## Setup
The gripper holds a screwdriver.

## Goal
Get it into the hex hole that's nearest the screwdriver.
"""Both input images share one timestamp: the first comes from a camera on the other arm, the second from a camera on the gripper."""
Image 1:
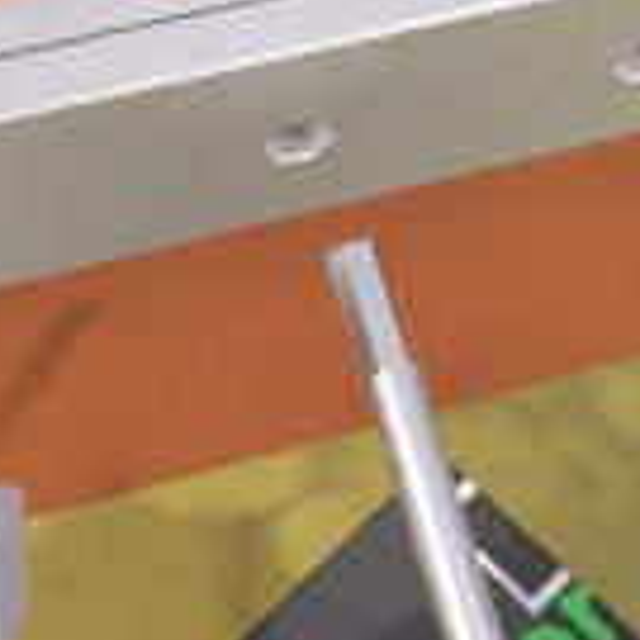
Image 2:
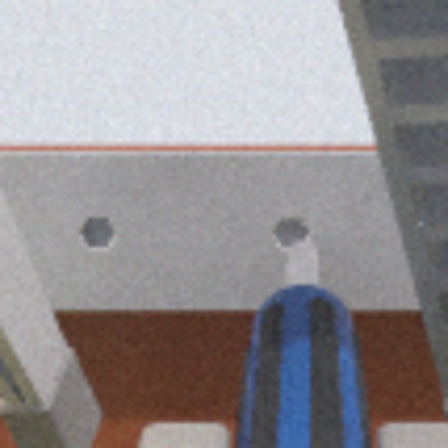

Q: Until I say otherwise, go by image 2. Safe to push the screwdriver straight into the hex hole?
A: No. Tilt the screwdriver's rear end 9° up in the image, pivoting on its tip. Shift the screwdriver 1.7 mm left and 2.2 mm up in the image. Then slide it straight in.
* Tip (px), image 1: (352, 249)
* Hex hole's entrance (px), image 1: (298, 142)
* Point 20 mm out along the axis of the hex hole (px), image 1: (377, 378)
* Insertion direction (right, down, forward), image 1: [-0.29, -0.87, 0.39]
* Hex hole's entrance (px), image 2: (292, 234)
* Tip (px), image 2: (303, 253)
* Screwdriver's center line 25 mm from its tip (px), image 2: (303, 299)
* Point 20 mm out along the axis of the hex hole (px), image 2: (290, 242)
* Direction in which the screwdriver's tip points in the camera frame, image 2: [0.00, -0.25, 0.97]
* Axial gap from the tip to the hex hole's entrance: 8.7 mm
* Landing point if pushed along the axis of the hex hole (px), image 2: (303, 248)
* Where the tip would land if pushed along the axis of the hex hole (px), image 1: (319, 152)
